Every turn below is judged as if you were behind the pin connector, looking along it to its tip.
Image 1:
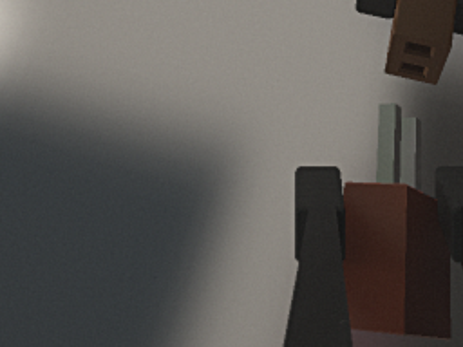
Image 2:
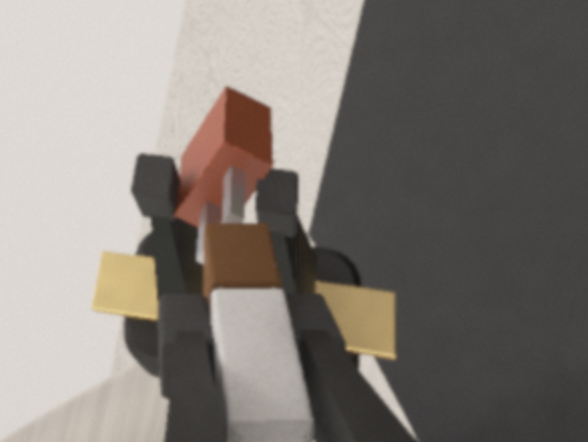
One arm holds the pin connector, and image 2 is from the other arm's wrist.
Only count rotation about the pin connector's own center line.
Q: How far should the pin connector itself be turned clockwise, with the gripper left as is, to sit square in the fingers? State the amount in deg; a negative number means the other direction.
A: 27.8
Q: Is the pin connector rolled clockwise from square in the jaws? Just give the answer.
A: No
